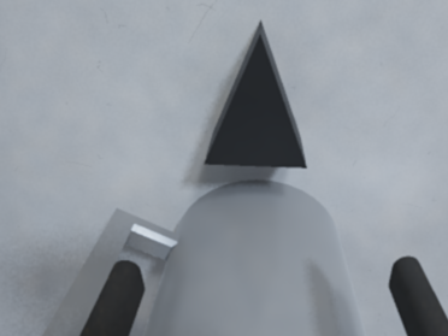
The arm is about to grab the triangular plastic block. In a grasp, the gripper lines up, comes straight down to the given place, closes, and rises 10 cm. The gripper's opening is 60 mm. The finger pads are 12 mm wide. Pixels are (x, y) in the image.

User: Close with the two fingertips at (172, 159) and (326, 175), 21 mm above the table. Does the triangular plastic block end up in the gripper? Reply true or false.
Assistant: false
